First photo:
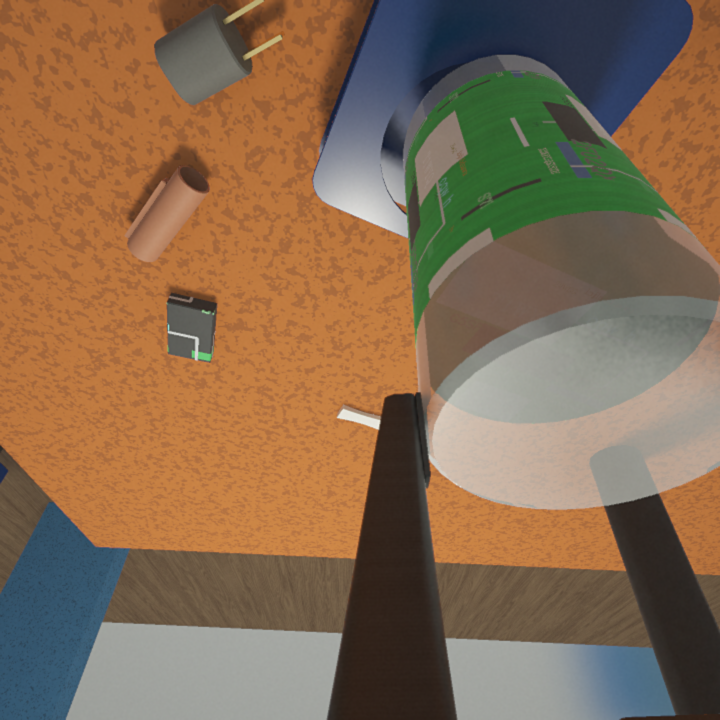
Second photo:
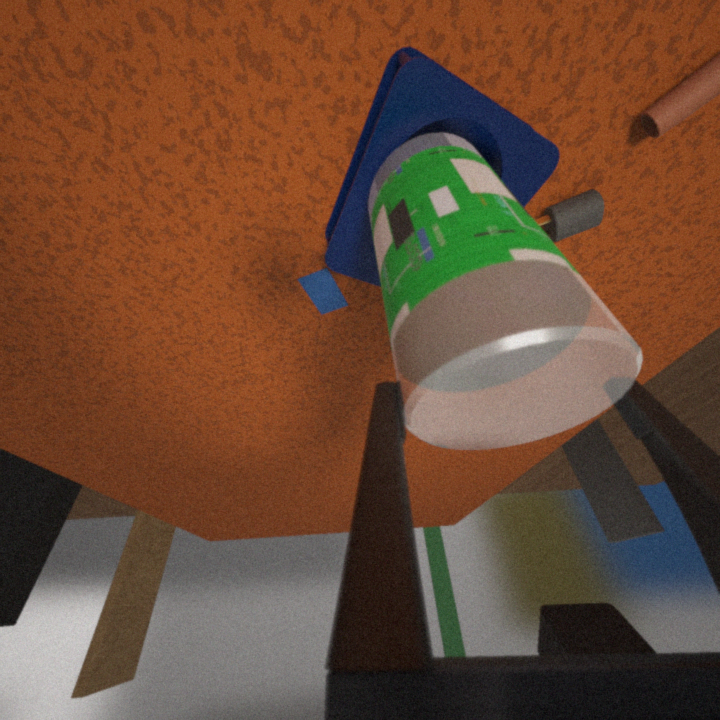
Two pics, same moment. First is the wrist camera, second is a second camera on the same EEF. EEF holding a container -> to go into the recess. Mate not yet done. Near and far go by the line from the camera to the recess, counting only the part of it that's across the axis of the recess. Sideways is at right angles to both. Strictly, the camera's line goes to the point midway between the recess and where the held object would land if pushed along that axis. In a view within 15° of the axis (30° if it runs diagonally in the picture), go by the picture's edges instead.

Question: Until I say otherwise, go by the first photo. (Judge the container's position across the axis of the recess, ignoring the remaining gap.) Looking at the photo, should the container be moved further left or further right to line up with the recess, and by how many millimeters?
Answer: Further left, 9 mm
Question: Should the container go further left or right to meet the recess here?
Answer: left
